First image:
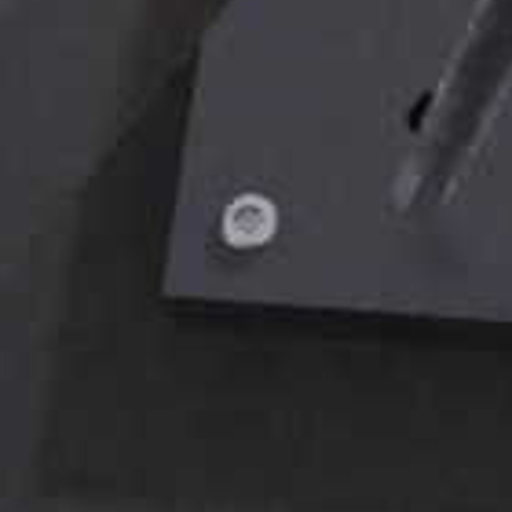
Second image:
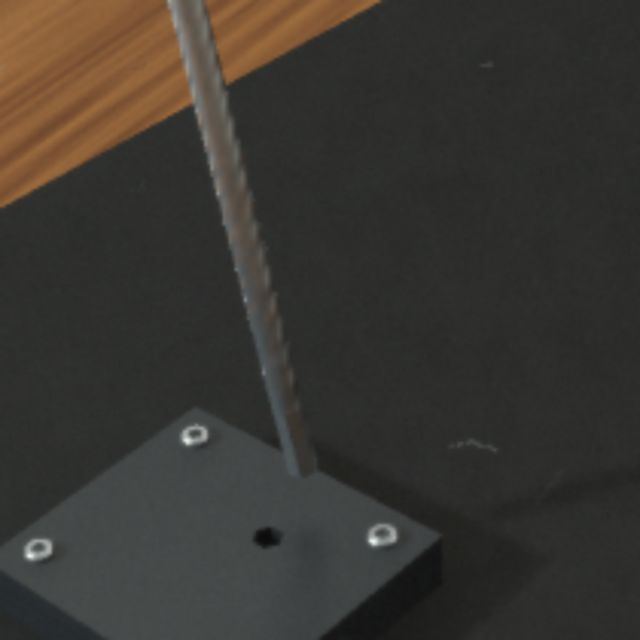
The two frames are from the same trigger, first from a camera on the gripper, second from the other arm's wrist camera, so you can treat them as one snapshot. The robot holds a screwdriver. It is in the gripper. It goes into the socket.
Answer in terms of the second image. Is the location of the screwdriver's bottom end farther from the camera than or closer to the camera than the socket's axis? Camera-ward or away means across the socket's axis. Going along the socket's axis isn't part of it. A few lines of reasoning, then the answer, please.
The second image: tip at (303, 470), socket at (267, 537)
The first image: tip at (419, 195), socket at (435, 118)
Let g be the gap along the axis, d the offset away from the second image's camera, and s the offset to the right in the second image
s ≈ 5.4 mm
In the second image it looks 8.3 mm out along the axis: 0.75 g + 0.67 d - 0.01 s = 8.3
In the first image it looks -5.0 mm out along the axis: 0.32 g - 0.83 d - 0.46 s = -5.0
Solving: g = 6.3 mm, d = 5.4 mm
=> farther
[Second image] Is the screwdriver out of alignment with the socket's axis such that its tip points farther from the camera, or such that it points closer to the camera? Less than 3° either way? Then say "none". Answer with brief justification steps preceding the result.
If it were straight, the screwdriver would be seen about 50° from end-on
It's seen about 59° from end-on
Its top leans 59 - 50 = 9° farther from the camera, so its tip points closer to the camera
=> closer
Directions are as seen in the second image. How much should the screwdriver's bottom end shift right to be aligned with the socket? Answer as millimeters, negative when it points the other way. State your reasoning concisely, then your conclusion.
Tip at (303, 470), socket at (267, 537)
Gap along the axis ≈ 6.3 mm
Pushed straight in, it lands at (306, 506)
Its miss has a component of 40.3 px right
Scale that way ≈ 7.47 px/mm
Offset = 40.3 / 7.47 = 5.4 mm
=> -5.4
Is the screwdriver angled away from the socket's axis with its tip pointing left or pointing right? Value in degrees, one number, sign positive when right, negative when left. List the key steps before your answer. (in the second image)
Tip at (303, 470)
50 mm back along its center line: (214, 112)
If it were straight, that would be at (283, 127)
The difference has a component of 67.6 px left
At about 8.8 px/mm, that's 67.6 / 8.8 = 7.7 mm
Its top leans asin(7.7 / 50) = 9° that way, so its tip points right
=> 9
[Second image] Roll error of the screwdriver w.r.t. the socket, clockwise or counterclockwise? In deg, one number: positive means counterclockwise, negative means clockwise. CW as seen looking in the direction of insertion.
1
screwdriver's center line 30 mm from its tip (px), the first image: (489, 55)
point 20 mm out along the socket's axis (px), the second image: (258, 418)
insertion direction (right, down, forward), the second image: [0.12, 0.68, 0.72]
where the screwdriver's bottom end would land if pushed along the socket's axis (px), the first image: (424, 222)
